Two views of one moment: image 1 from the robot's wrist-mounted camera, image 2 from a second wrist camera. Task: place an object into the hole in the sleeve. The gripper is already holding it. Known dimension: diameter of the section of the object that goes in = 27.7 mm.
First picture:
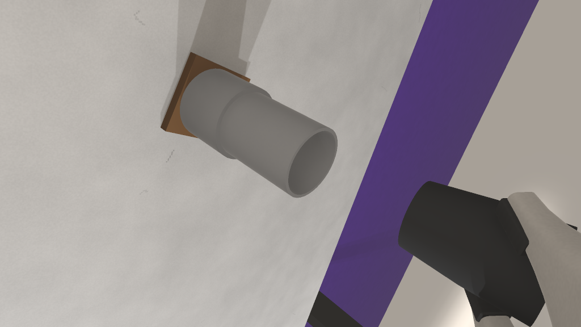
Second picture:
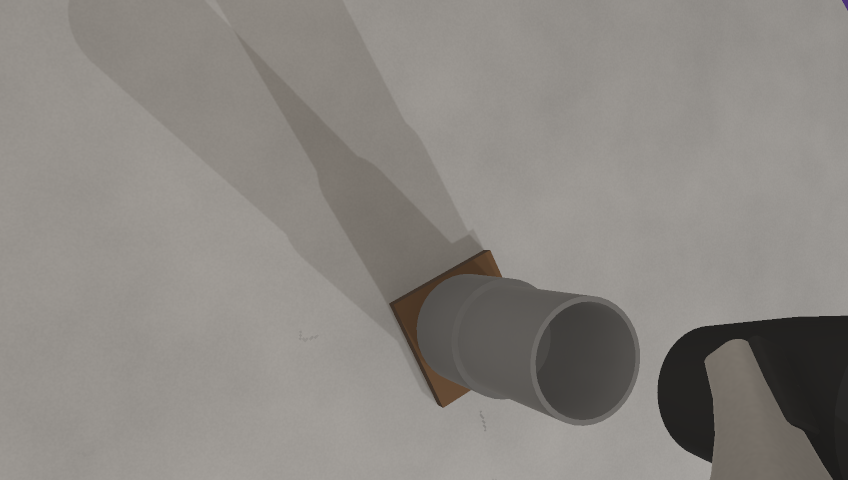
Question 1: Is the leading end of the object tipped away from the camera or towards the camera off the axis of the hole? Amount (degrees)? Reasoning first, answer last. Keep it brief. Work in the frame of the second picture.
If it were straight, the object would be seen about 45° from end-on
It's seen about 40° from end-on
Its tail end leans 45 - 40 = 5° towards the camera, so its leading end points away from the camera
Final answer: 5 degrees away
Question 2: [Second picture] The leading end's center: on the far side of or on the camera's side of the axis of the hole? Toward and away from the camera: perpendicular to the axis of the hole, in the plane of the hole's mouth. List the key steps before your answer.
The second picture: leading end at (712, 391), hole at (587, 360)
The first picture: leading end at (416, 214), hole at (313, 163)
Let g be the gap along the axis, d the offset away from the second picture's camera, and s the offset downward in the second picture
s ≈ -0.6 mm
In the second picture it looks 22.5 mm out along the axis: 0.58 g + 0.81 d = 22.5
In the first picture it looks 37.3 mm out along the axis: 0.87 g + 0.41 d - 0.27 s = 37.3
Solving: g = 44.7 mm, d = -4.2 mm
Final answer: camera's side
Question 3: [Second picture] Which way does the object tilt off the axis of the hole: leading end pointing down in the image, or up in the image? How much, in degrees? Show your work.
Leading end at (712, 391)
20 mm back along its center line: (802, 406)
If it were straight, that would be at (807, 416)
The difference has a component of 8.0 px up in the image
At about 6.5 px/mm, that's 8.0 / 6.5 = 1.2 mm
Its tail end leans asin(1.2 / 20) = 3° that way, so its leading end points down in the image
Final answer: 3 degrees down
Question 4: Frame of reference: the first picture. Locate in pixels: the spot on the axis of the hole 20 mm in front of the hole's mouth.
(353, 187)
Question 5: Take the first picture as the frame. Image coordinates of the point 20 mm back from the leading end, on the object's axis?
(479, 243)
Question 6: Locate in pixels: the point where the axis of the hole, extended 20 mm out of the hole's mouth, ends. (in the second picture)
(641, 375)
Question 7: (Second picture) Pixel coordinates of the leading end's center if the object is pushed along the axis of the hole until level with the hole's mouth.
(573, 354)
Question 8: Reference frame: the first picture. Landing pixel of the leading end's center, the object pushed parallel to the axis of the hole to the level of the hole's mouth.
(313, 155)
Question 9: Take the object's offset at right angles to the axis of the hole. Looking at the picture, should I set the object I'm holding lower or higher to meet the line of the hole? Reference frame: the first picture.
lower
